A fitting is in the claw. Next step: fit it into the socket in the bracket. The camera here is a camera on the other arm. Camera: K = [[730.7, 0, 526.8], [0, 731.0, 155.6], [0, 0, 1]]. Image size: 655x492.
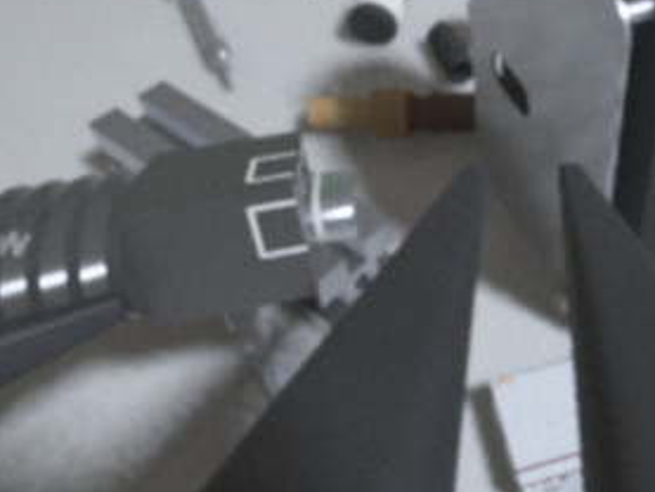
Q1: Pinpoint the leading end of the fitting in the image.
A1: (353, 200)
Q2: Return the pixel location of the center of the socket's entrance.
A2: (510, 83)
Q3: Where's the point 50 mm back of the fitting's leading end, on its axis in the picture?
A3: (136, 239)
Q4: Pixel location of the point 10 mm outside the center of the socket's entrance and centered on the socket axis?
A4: (478, 93)
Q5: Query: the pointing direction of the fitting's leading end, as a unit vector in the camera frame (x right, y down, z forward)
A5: [0.97, -0.17, 0.17]
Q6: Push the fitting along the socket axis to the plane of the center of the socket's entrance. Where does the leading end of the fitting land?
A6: (548, 133)
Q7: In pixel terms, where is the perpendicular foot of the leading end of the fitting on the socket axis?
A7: (326, 141)
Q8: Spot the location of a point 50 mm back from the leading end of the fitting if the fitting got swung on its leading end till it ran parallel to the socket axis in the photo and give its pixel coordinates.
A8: (135, 276)
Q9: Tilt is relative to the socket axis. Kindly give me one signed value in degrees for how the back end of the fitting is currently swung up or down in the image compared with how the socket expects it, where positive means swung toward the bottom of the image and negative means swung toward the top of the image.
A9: -9°
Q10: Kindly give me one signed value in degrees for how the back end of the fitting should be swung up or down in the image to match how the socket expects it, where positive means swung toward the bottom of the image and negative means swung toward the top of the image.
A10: +9°
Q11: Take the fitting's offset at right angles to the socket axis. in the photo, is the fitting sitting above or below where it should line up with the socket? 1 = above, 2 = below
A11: 2
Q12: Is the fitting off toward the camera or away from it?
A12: toward
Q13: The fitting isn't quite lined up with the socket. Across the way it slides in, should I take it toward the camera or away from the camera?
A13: away
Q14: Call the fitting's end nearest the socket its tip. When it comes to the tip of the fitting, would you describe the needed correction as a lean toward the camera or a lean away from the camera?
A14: Away
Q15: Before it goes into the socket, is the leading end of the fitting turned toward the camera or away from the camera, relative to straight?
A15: toward
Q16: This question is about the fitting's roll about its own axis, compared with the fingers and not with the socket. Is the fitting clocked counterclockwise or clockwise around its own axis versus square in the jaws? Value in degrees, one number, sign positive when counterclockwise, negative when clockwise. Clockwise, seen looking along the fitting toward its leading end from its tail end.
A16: 0
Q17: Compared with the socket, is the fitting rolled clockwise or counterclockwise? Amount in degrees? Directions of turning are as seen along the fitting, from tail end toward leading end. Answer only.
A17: counterclockwise, 20 degrees
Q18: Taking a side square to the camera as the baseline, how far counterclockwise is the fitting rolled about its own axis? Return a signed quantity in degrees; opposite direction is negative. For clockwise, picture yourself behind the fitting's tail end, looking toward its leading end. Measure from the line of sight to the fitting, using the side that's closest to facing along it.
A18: -26
